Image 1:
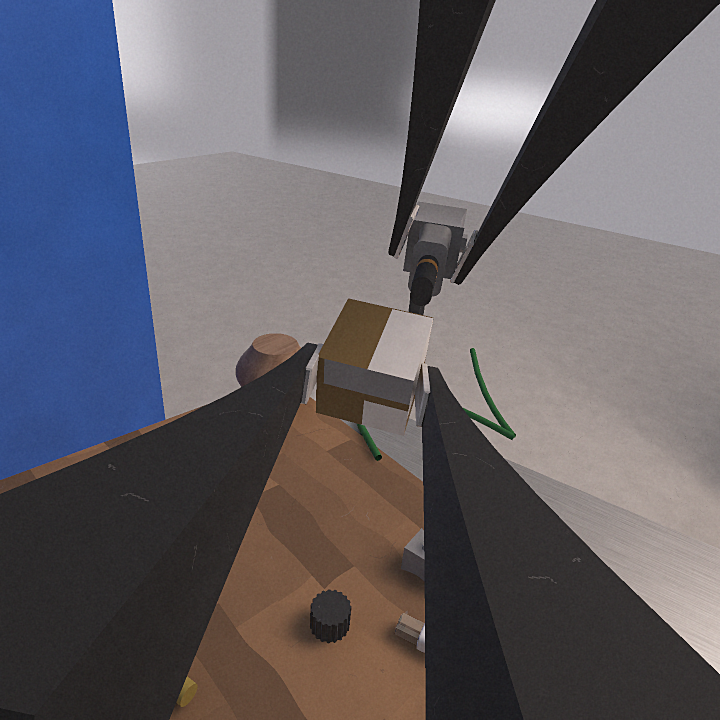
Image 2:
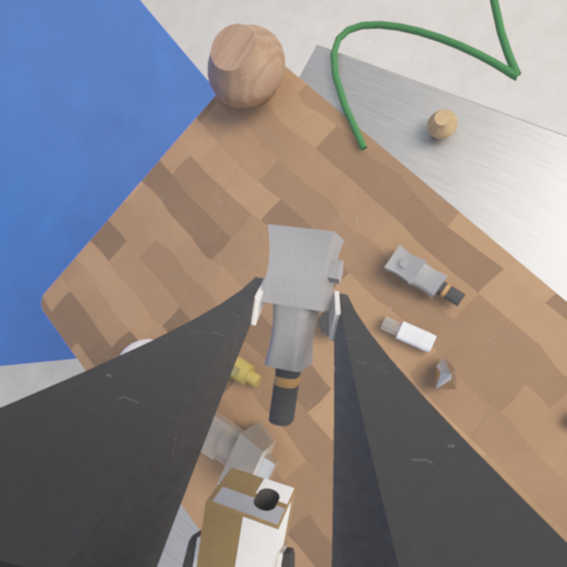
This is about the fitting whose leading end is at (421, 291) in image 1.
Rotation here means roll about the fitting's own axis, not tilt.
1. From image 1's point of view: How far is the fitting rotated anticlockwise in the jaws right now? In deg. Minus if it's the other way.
+13.6
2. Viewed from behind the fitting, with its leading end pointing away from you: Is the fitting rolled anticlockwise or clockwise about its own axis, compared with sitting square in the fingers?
clockwise
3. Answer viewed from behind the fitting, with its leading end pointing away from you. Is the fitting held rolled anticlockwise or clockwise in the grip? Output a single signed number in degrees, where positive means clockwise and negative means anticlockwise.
+13.6
